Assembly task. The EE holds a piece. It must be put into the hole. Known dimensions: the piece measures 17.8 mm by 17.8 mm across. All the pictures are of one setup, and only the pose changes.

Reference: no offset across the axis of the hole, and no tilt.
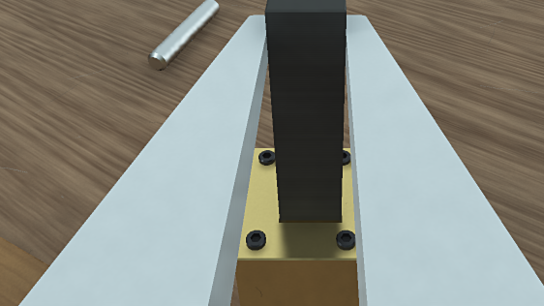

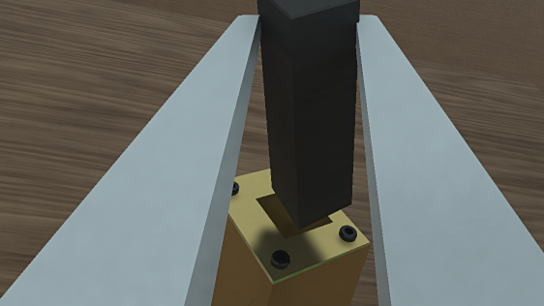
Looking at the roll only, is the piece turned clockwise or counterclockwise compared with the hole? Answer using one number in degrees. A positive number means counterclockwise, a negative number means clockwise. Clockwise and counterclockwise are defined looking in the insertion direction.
-5
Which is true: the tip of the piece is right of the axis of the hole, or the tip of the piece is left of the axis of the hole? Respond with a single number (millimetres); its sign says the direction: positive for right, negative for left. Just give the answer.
+3.9
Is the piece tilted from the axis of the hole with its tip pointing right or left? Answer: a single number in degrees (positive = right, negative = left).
+12
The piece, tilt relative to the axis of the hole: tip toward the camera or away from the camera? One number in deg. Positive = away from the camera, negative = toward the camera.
+12
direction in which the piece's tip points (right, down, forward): [0.00, 0.85, 0.52]
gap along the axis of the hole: 10.0 mm

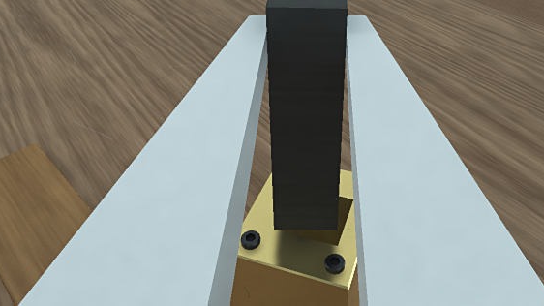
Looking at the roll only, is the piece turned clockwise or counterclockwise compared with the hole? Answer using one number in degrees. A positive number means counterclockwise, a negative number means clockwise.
+17
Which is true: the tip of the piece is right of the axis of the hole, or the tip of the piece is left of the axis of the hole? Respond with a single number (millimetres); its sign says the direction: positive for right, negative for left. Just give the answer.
-3.2
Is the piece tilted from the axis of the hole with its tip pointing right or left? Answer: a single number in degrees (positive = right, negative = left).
0
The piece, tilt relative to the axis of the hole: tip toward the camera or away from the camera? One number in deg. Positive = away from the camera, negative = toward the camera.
0
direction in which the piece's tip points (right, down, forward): [-0.02, 0.89, 0.46]
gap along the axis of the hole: 4.8 mm

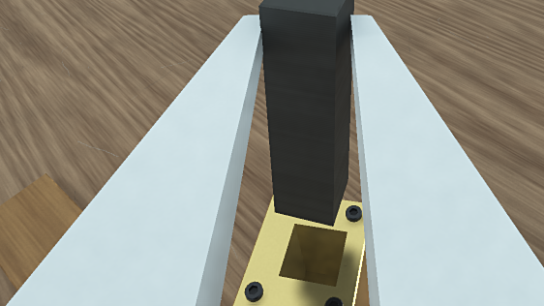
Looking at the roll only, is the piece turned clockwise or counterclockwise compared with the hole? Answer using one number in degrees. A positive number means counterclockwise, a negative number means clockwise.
-2
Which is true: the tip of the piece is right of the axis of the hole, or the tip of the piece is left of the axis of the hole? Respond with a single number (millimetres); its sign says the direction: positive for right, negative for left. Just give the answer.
+3.0
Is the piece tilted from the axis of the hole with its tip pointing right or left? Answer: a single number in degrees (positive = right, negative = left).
-7
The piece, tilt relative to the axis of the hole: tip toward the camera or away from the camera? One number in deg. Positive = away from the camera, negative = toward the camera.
-4
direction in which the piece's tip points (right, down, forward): [0.00, 0.85, 0.52]
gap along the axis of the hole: 21.5 mm

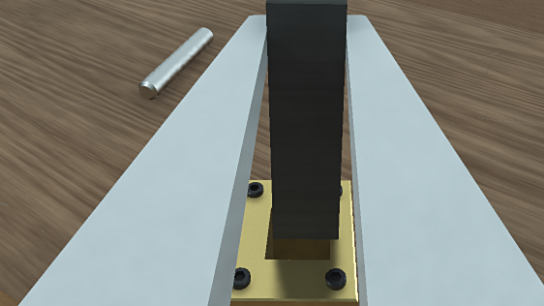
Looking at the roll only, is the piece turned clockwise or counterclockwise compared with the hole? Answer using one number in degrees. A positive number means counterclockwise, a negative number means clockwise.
0
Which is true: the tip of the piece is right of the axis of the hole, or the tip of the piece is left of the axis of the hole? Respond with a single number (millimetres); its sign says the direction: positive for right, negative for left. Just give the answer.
+2.1
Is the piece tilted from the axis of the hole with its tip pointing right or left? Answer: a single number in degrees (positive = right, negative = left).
-1
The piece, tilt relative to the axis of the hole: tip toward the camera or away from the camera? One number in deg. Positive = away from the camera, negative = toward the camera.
-4
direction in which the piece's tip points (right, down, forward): [-0.02, 0.92, 0.40]
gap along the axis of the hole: 3.6 mm

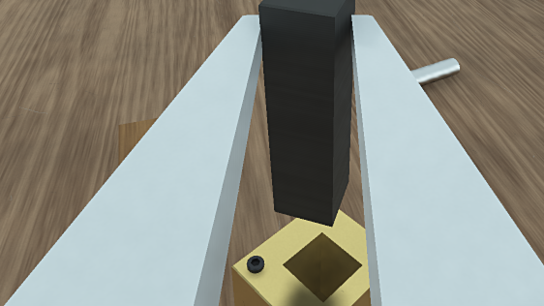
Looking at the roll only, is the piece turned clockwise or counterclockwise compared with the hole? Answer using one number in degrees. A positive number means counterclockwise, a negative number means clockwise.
+26
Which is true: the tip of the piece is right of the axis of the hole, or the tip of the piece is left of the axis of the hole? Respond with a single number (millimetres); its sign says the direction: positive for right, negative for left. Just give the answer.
-3.7
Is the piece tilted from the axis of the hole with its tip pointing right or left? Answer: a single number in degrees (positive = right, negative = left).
+2
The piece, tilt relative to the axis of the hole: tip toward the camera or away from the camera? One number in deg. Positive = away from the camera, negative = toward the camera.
+4
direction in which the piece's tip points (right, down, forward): [0.00, 0.85, 0.52]
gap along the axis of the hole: 26.2 mm
